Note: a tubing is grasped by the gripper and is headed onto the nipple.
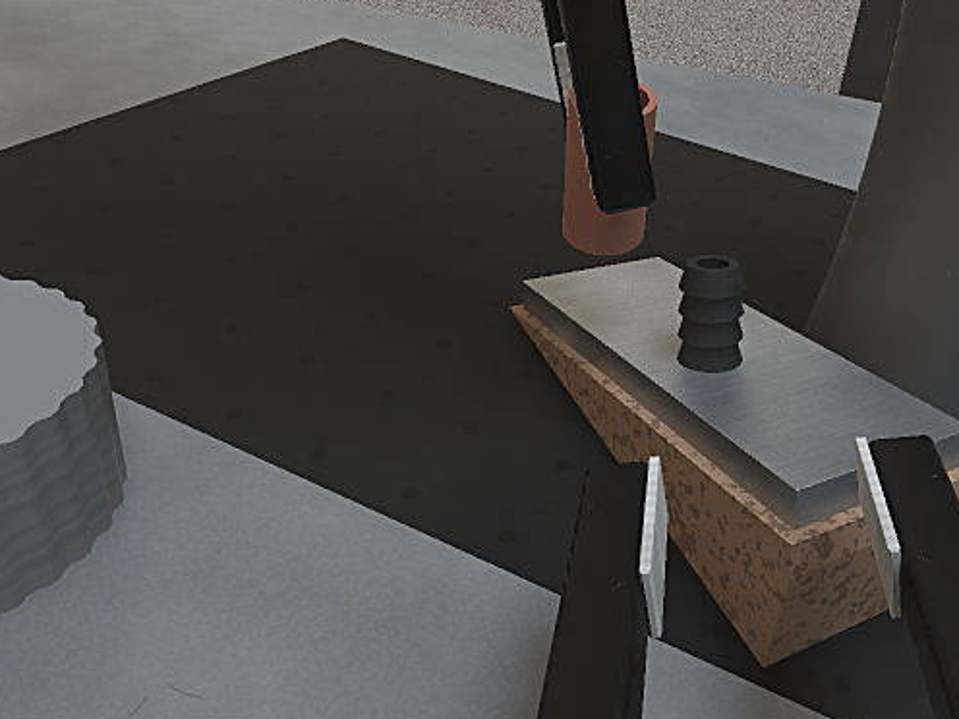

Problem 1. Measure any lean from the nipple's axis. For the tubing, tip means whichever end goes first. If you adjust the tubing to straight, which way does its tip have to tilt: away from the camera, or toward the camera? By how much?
Toward the camera, 19 degrees
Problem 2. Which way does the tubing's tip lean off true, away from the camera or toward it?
Away
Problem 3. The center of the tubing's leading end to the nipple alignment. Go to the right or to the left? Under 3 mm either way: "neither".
right
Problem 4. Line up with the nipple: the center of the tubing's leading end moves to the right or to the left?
right
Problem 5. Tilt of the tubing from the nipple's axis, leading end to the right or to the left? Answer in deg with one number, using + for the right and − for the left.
-5
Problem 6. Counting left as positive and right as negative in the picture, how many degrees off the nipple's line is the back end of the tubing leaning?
-5°
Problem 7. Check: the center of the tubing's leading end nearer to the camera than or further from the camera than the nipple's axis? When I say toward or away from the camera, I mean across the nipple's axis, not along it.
further
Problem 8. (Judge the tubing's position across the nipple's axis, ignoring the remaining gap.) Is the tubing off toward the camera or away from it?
away
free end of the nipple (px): (712, 263)
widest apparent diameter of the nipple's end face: 52 px
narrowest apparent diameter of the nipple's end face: 17 px
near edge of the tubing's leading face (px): (599, 256)
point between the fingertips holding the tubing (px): (609, 174)
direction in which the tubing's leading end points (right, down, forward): [-0.11, 0.80, 0.58]
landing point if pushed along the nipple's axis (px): (603, 245)
